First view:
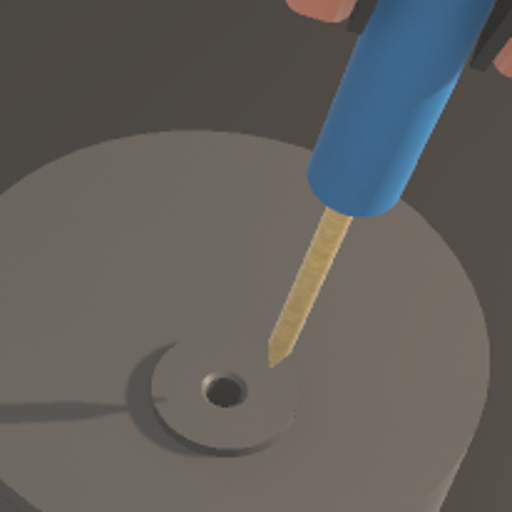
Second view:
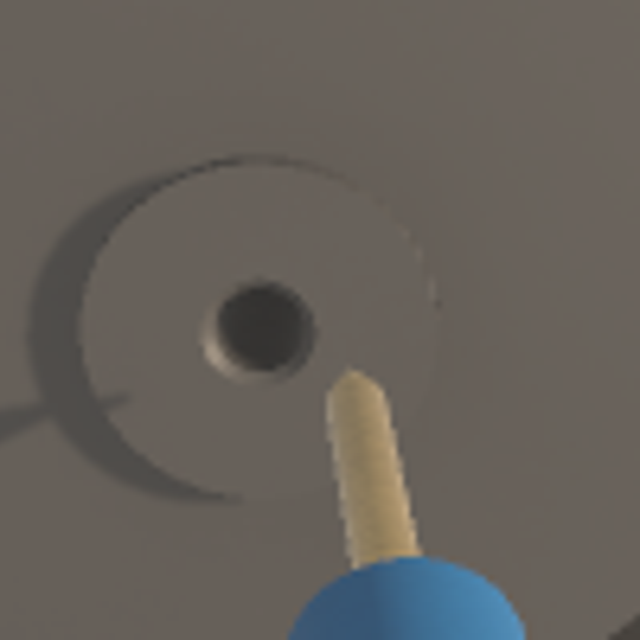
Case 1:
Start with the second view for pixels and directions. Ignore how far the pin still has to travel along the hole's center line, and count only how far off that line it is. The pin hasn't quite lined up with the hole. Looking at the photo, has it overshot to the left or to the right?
It has overshot to the right.
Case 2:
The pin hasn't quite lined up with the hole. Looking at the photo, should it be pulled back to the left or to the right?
It should be pulled back to the left.
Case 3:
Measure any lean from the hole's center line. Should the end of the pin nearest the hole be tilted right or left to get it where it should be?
right
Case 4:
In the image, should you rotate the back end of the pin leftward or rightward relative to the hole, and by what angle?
Leftward, 6.4°
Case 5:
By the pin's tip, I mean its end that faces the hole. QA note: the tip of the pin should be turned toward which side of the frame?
Right
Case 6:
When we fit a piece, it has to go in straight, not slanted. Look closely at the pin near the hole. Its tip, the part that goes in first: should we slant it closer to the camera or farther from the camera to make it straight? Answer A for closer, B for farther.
B
